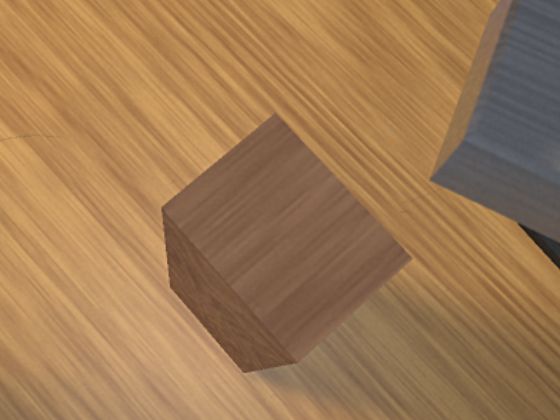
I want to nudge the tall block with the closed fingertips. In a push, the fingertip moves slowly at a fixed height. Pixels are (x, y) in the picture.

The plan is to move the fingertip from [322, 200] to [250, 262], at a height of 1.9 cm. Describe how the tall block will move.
It slides, and turns counterclockwise by about 20° (seen from above).
